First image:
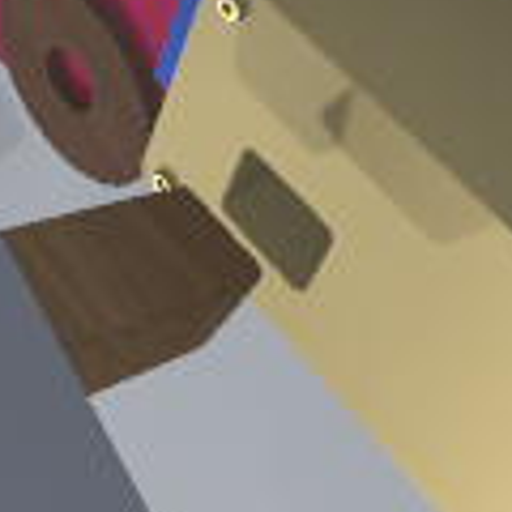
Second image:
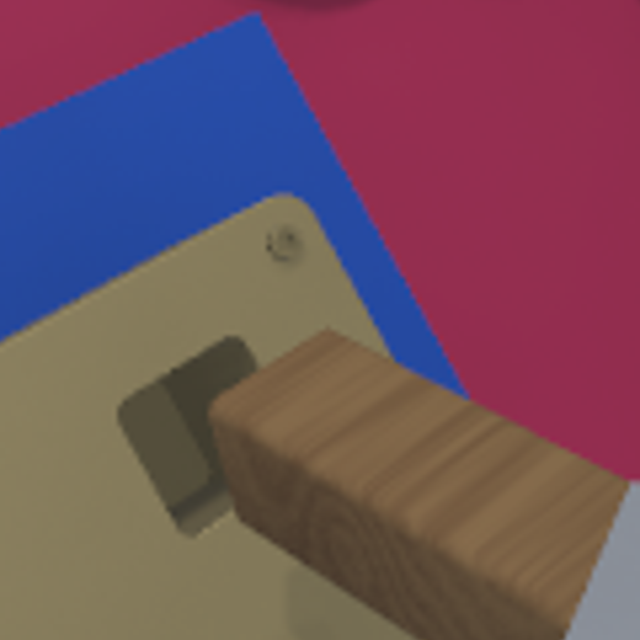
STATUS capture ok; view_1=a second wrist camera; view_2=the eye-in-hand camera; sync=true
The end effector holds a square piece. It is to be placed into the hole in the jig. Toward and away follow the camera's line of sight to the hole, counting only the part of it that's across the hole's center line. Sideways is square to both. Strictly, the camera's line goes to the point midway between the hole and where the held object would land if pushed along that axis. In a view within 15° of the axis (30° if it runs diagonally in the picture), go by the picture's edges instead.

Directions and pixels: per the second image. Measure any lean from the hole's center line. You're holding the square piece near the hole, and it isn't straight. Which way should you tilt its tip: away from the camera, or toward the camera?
away
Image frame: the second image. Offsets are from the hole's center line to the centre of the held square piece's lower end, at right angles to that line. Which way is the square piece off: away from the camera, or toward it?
away
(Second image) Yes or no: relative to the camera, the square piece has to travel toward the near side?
Yes
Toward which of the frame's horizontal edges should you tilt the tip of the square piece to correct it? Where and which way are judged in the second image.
Toward the bottom edge
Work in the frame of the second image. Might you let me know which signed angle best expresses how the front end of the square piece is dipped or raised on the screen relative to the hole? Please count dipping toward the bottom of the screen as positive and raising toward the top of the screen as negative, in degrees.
-29°
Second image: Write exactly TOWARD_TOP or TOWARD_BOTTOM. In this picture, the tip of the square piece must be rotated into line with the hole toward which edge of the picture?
TOWARD_BOTTOM
